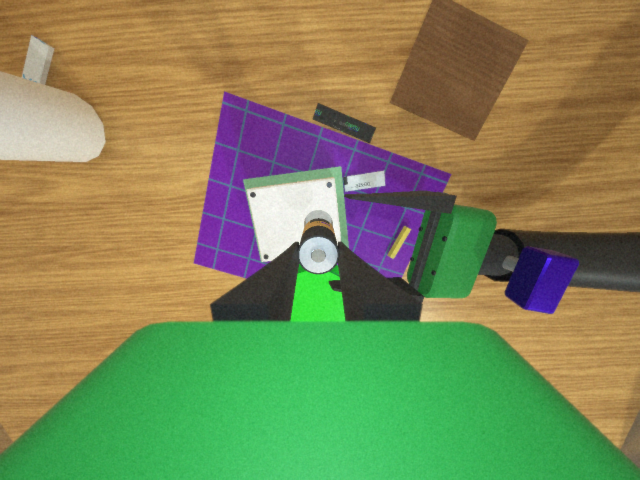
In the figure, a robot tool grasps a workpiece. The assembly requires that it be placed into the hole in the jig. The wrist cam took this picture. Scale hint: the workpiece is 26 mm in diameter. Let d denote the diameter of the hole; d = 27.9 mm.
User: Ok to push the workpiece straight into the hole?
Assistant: Yes. It's lined up and straight, so push it straight in.
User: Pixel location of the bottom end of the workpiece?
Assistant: [318, 233]
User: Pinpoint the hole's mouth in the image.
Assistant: [318, 224]
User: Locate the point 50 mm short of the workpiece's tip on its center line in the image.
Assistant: [318, 255]
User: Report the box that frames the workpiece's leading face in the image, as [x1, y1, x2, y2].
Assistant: [303, 218, 334, 248]
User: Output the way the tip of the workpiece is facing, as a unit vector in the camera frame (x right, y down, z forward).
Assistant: [0.00, -0.29, 0.96]
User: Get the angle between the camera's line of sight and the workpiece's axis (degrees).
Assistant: 16 degrees
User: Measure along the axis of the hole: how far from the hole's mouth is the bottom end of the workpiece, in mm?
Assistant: Unclear from nearly end-on: roughly 28 to 50 mm. A side view would settle it.
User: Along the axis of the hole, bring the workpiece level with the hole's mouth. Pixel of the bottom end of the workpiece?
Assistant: [318, 225]
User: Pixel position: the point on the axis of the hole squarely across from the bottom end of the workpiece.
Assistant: [318, 232]
